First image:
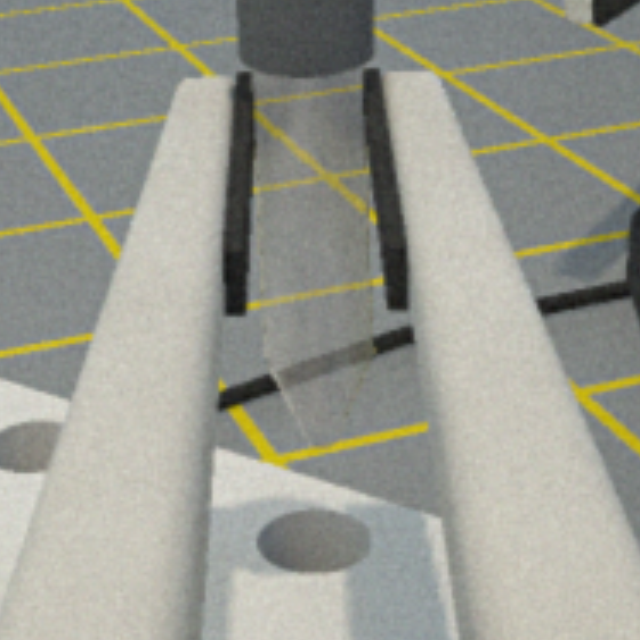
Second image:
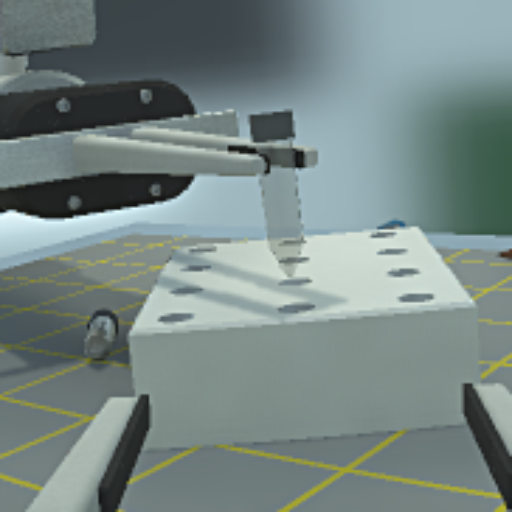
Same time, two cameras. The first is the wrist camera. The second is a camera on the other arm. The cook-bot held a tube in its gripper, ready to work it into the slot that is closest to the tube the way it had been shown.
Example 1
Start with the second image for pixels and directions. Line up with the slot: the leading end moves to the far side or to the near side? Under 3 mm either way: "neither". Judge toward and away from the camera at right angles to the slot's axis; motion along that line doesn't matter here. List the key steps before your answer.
The second image: leading end at (290, 275), slot at (296, 308)
The first image: leading end at (322, 441), slot at (314, 540)
Let g be the gap along the axis, d the offset away from the second image's camera, and s the offset to the right in the second image
s ≈ -1.0 mm
In the second image it looks 9.6 mm out along the axis: 0.97 g + 0.24 d = 9.6
In the first image it looks 8.6 mm out along the axis: 0.86 g - 0.43 d + 0.28 s = 8.6
Solving: g = 10.0 mm, d = -0.6 mm
Answer: neither

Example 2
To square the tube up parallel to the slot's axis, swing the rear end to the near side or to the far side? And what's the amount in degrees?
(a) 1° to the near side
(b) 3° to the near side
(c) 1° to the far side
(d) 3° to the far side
b

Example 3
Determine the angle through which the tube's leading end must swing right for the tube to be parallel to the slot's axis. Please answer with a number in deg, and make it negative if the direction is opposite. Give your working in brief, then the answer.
Leading end at (290, 275)
30 mm back along its center line: (277, 171)
If it were straight, that would be at (280, 171)
The difference has a component of 3.5 px left
At about 3.55 px/mm, that's 3.5 / 3.55 = 1.0 mm
Its rear end leans asin(1.0 / 30) = 2° that way, so its leading end points right
Answer: -2
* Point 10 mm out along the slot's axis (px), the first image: (310, 442)
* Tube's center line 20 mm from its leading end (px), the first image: (314, 245)
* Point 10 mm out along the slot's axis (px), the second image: (293, 274)
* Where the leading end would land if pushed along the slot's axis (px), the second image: (292, 308)
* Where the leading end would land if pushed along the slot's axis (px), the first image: (326, 541)
